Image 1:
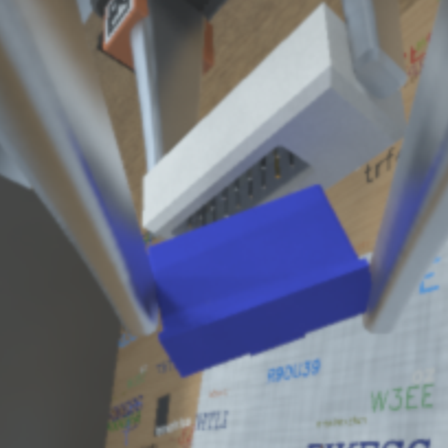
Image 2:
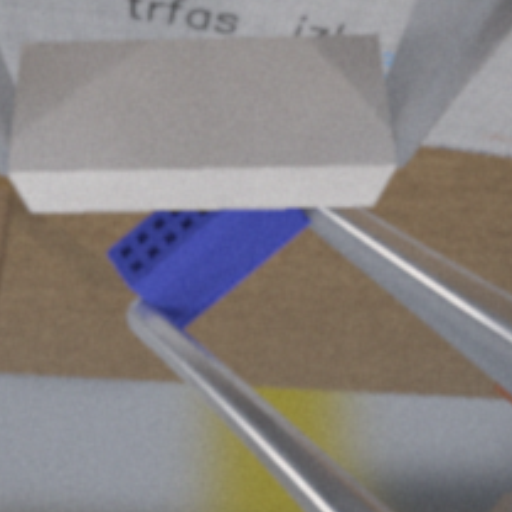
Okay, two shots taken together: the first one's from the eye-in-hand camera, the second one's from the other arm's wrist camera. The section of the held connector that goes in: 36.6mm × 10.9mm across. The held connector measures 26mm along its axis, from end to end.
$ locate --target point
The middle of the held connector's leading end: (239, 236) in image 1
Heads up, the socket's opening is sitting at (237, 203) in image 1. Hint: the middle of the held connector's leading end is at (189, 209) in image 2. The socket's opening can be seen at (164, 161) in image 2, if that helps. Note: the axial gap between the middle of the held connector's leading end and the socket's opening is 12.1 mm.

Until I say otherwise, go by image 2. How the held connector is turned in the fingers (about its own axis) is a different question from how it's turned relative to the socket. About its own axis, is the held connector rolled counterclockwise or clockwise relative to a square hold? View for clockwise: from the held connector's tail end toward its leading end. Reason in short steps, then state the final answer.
Across its leading end, its midline runs from (117, 270) to (262, 147)
Square in the fingers, that would run from (130, 284) to (247, 136)
So it's rolled about 14° counterclockwise
Final answer: Counterclockwise

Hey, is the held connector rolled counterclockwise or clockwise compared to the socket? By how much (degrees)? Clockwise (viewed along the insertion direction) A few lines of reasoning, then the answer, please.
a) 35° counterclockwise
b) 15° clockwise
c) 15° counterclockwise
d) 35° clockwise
Across its leading end, its midline runs from (117, 270) to (262, 147)
Matched to the socket, that would run from (105, 225) to (282, 192)
So it's rolled about 35° clockwise
Final answer: d

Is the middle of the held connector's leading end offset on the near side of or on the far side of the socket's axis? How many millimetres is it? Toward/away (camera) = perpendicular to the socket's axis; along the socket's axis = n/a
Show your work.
Image 2: leading end at (189, 209), socket at (164, 161)
Image 1: leading end at (239, 236), socket at (237, 203)
Let g be the gap along the axis, d the offset away from image 2's camera, and s the offset to the right in image 2
s ≈ 3.7 mm
In image 2 it looks 9.6 mm out along the axis: 0.48 g - 0.88 d + 0.03 s = 9.6
In image 1 it looks 6.2 mm out along the axis: 0.79 g + 0.45 d - 0.41 s = 6.2
Solving: g = 12.1 mm, d = -4.2 mm
Final answer: Near side, 4.2 mm

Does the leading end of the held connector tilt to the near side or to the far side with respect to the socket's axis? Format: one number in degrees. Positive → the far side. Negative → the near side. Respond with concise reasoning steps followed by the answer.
Leading end at (189, 209)
20 mm back along its center line: (223, 250)
If it were straight, that would be at (191, 246)
The difference has a component of 8.5 px to the near side
At about 4.24 px/mm, that's 8.5 / 4.24 = 2.0 mm
Its tail end leans asin(2.0 / 20) = 6° that way, so its leading end points to the far side
Final answer: 6

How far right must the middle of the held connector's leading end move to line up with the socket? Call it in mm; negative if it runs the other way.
-3.7

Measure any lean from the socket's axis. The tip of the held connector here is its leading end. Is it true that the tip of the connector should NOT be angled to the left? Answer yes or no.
yes

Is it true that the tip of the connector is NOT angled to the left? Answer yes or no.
no
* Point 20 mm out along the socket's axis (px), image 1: (241, 284)
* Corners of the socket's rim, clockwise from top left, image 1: (168, 233), (279, 143), (317, 170), (205, 250)
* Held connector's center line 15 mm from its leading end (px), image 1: (256, 284)
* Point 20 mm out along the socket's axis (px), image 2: (170, 208)
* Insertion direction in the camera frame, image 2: [-0.03, -0.34, -0.94]
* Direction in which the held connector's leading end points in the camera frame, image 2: [-0.37, -0.38, -0.85]
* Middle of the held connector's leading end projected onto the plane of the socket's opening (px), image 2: (187, 180)
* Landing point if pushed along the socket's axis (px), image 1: (236, 186)
